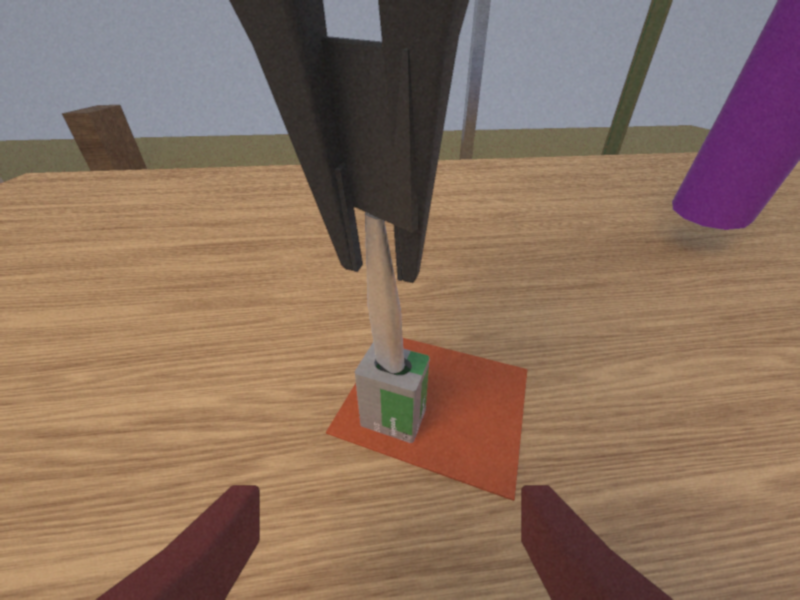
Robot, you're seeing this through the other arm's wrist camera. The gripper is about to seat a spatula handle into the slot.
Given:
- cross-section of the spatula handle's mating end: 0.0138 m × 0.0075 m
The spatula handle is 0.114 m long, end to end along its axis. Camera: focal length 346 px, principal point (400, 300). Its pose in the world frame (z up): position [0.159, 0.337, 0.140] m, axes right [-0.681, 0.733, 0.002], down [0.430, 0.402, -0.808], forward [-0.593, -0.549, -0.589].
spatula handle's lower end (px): (390, 366)
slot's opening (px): (392, 364)
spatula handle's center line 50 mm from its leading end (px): (381, 279)
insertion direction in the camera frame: [0.00, 0.81, 0.59]
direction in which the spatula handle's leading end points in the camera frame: [0.04, 0.71, 0.70]
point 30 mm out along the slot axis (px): (392, 310)
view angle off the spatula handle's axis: 35°
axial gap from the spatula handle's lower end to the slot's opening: 1.2 mm
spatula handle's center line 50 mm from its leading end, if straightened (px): (388, 266)
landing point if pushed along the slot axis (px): (390, 368)
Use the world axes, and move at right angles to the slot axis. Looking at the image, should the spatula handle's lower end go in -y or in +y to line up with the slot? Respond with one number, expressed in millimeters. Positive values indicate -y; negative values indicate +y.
0.9
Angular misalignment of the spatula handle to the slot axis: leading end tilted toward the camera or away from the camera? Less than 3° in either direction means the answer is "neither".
away
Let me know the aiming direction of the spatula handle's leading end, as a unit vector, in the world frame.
[-0.14, -0.07, -0.99]
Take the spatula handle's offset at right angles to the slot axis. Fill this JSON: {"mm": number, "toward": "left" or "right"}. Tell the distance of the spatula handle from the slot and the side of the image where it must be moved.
{"mm": 1.1, "toward": "right"}
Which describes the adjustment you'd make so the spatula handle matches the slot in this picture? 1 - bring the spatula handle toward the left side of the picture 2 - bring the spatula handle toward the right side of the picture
2
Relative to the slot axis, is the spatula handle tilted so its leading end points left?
no
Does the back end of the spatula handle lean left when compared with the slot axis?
yes
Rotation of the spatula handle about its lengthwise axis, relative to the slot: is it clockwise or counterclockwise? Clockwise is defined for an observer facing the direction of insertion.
clockwise
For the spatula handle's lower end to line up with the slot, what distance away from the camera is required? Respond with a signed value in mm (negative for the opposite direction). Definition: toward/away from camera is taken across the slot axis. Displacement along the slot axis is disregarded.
2.3
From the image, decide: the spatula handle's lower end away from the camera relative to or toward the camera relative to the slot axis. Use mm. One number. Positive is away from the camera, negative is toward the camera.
-2.3
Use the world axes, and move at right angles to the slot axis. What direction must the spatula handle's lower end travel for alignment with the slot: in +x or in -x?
-x
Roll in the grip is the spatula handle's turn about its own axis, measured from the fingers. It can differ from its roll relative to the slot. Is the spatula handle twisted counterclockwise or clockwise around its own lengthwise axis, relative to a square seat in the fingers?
clockwise
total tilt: 9°
